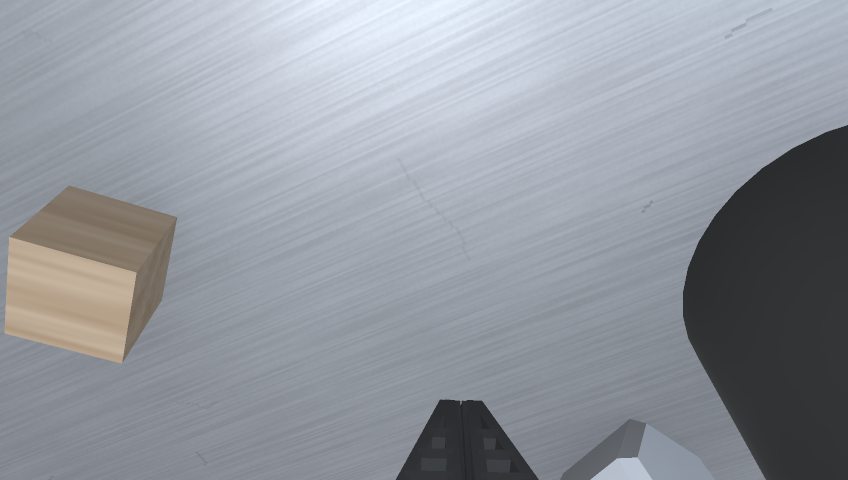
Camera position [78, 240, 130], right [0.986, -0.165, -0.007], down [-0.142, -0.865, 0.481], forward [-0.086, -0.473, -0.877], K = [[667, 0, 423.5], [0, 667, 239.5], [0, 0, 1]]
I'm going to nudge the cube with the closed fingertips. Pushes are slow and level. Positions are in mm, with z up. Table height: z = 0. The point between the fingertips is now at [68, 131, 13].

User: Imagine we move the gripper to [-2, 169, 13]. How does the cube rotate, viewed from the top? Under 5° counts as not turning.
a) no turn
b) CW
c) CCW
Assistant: b
